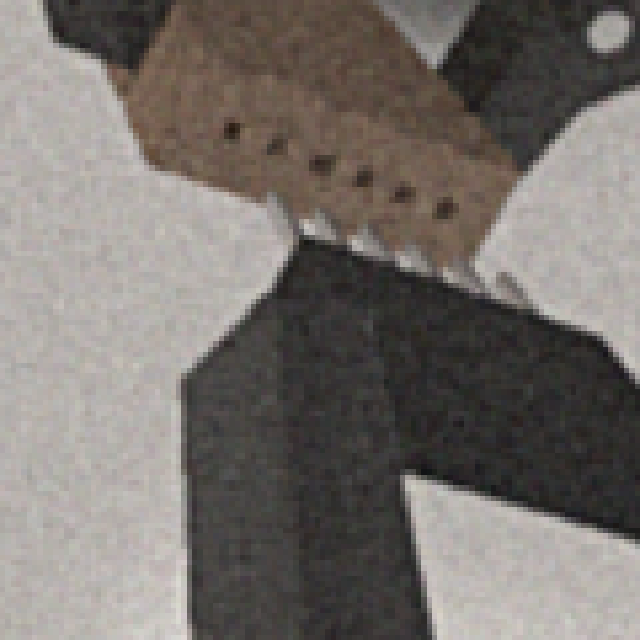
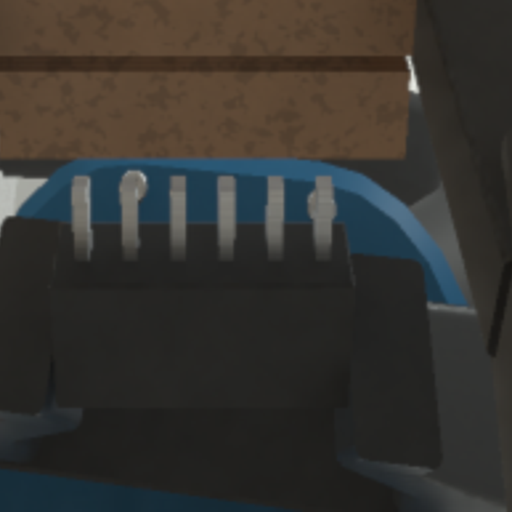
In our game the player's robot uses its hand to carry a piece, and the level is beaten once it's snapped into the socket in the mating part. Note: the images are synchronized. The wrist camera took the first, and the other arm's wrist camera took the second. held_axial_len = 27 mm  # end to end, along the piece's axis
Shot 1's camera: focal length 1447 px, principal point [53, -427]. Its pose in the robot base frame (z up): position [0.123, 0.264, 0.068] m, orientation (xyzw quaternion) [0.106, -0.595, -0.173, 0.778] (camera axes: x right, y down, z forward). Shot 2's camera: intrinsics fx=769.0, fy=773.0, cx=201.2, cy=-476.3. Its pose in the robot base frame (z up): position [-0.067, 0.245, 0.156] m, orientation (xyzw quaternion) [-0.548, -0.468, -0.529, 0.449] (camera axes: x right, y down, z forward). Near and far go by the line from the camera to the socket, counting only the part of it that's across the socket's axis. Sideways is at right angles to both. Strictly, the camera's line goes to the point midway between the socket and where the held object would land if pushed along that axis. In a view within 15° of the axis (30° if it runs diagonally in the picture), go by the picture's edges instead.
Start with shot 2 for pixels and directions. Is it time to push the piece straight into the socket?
Yes. It's lined up and straight, so slide it straight in.

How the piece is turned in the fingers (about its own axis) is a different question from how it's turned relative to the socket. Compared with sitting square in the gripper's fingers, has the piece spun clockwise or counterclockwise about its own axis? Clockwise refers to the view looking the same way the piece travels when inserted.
Clockwise
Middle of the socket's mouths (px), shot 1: [342, 172]
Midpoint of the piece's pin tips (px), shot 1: [390, 241]
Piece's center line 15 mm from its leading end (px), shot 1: [470, 361]
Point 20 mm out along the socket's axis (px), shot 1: [436, 314]
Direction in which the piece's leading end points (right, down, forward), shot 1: [-0.20, -0.20, 0.96]
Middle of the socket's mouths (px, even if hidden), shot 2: [201, 99]
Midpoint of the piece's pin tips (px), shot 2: [202, 183]
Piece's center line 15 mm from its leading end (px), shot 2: [202, 293]
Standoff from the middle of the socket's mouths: 11 mm
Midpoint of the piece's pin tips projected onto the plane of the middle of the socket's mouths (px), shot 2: [202, 100]
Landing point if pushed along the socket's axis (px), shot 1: [344, 171]
